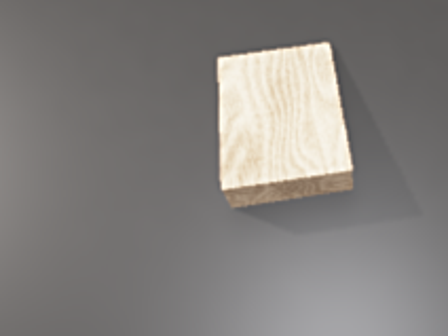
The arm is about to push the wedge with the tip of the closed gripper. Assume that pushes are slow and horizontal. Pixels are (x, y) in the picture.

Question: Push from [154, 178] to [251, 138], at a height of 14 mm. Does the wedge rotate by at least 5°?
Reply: No.
